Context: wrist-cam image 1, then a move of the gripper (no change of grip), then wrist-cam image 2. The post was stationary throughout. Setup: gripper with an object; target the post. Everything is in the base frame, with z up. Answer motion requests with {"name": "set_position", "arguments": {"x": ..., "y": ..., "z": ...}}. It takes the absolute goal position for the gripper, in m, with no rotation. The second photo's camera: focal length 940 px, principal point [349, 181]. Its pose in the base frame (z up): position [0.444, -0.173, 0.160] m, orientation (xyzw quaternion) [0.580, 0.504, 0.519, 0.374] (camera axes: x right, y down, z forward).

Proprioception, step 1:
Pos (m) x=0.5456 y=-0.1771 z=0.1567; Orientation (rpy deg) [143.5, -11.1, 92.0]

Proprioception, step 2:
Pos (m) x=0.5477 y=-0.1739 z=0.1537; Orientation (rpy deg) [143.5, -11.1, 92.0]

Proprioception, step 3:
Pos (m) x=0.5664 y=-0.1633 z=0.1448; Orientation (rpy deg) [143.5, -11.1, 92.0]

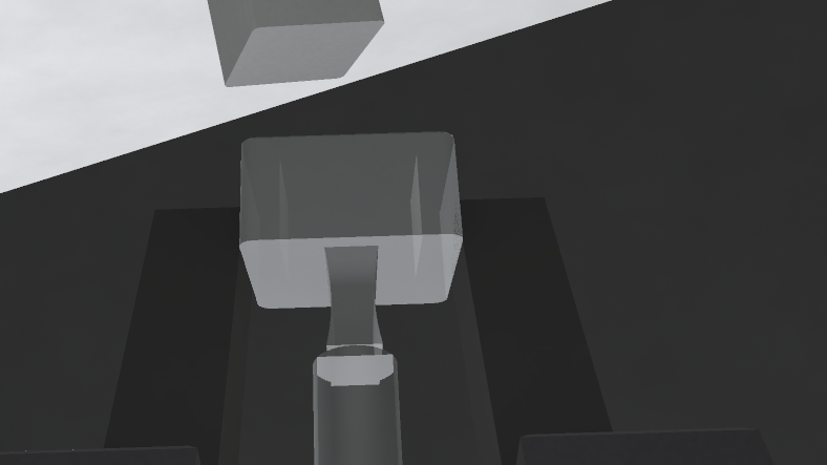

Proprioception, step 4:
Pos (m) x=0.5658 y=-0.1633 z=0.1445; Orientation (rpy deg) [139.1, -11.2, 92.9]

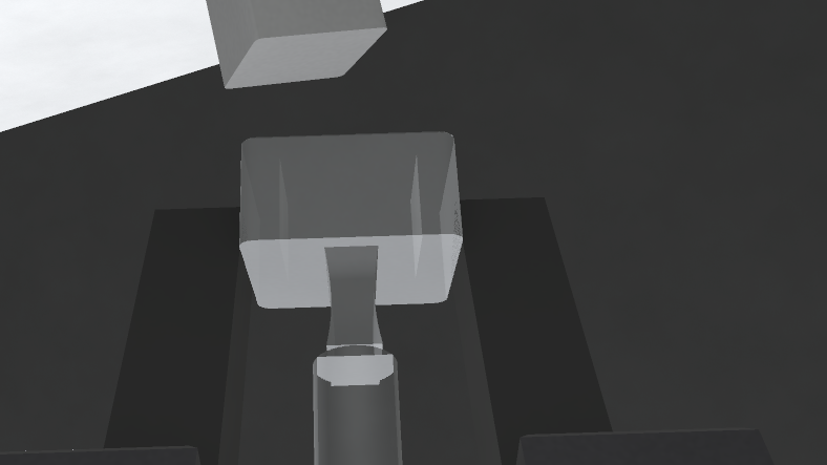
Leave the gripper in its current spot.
{"name": "set_position", "arguments": {"x": 0.5658, "y": -0.1633, "z": 0.1445}}
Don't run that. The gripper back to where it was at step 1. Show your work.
Now at x=0.5658 y=-0.1633 z=0.1445
Move by x=-0.0202 y=-0.0138 z=0.0122
x: 0.5658 - 0.0202 = 0.5456
y: -0.1633 - 0.0138 = -0.1771
z: 0.1445 + 0.0122 = 0.1567
Final answer: {"name": "set_position", "arguments": {"x": 0.5456, "y": -0.1771, "z": 0.1567}}
